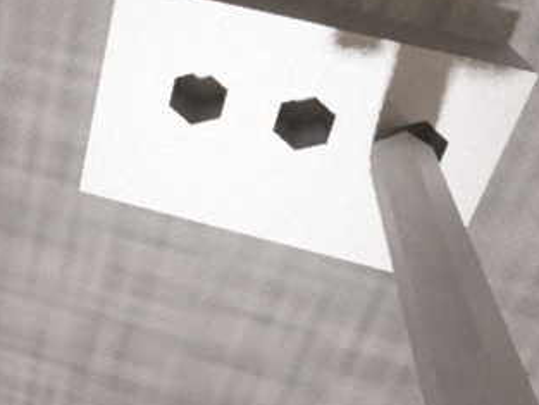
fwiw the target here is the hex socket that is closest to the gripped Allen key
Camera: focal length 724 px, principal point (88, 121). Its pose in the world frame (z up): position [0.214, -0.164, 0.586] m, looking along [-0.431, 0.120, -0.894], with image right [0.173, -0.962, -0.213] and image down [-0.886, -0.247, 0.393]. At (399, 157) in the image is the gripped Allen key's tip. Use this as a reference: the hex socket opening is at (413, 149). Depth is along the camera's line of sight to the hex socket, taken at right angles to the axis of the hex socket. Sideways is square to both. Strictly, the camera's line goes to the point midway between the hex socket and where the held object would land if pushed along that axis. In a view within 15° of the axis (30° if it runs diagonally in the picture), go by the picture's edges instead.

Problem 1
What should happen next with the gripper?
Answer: Twist the gripped Allen key 9.9 deg clockwise, as seen from its back end. Shift the gripped Allen key 0.21 cm right. Then slide it straight in.
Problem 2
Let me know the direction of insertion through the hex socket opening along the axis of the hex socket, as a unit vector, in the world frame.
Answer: [0.00, 0.00, -1.00]
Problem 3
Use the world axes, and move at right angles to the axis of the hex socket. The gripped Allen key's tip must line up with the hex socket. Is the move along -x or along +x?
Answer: +x
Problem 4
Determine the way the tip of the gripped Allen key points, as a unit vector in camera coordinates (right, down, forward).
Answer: [0.22, -0.43, 0.87]
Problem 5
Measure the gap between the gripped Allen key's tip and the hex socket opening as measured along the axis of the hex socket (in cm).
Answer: 0.14 cm
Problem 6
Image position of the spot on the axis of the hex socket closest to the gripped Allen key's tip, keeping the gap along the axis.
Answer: (415, 153)
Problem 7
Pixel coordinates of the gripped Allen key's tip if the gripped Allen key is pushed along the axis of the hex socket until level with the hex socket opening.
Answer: (398, 153)
